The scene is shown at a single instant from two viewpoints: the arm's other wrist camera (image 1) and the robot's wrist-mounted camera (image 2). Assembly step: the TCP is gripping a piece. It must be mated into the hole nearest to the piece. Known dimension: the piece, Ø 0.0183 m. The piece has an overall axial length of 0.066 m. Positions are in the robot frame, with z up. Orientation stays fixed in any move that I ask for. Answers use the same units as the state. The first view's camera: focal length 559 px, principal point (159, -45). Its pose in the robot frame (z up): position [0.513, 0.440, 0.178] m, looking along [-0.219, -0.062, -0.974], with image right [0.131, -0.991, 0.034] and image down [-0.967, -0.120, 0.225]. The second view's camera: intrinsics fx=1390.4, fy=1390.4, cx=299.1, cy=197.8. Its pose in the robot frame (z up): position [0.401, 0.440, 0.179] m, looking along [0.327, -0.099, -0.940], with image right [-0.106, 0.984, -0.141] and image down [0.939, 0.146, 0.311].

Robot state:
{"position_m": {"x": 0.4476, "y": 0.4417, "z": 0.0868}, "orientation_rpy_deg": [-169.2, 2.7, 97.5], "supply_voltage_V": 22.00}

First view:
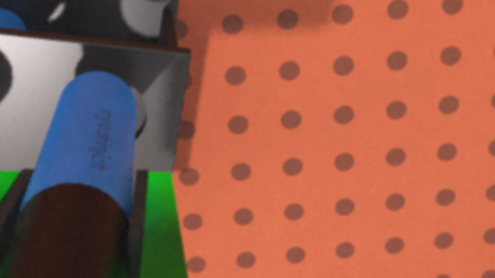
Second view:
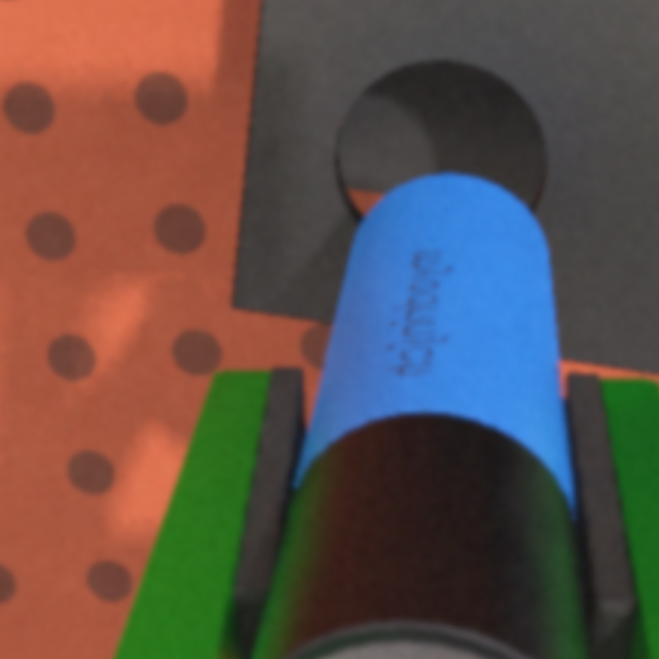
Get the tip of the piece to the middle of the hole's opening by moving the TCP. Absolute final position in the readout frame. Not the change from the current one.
{"x": 0.4407, "y": 0.4394, "z": 0.0777}

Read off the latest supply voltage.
22.00 V

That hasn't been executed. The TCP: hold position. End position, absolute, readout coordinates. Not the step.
{"x": 0.4476, "y": 0.4417, "z": 0.0868}
